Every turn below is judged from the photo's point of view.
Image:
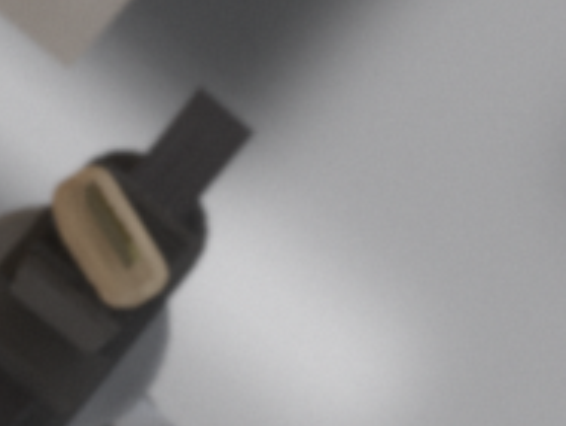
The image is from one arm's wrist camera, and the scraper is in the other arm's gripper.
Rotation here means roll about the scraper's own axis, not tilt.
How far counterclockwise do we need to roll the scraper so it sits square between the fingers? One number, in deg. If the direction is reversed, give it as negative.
18.6
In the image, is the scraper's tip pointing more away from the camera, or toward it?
toward
